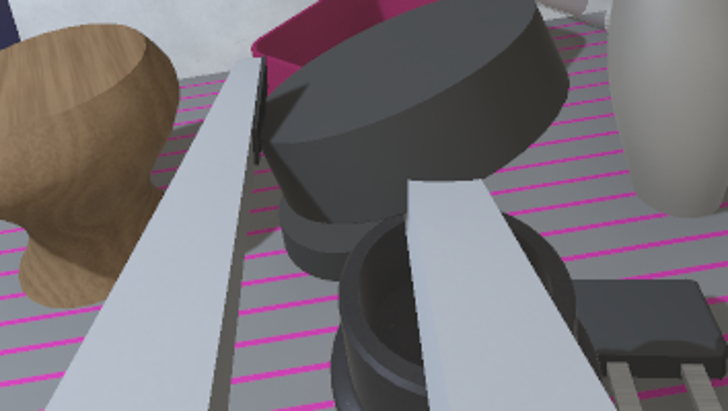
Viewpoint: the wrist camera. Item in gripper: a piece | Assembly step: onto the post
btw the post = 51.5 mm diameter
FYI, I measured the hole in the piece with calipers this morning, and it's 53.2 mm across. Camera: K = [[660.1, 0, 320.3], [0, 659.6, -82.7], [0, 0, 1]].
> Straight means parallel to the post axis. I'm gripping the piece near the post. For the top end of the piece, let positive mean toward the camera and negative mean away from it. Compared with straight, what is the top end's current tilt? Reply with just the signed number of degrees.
-12

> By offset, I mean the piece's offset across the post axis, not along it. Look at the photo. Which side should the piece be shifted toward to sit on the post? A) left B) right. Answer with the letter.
B

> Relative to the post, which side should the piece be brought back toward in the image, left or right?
Right

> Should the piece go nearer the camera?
No

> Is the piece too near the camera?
Yes

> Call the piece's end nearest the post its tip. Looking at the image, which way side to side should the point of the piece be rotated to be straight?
Left

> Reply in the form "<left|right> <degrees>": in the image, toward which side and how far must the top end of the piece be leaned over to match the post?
right 18

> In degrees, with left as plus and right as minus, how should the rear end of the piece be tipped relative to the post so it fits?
-18°
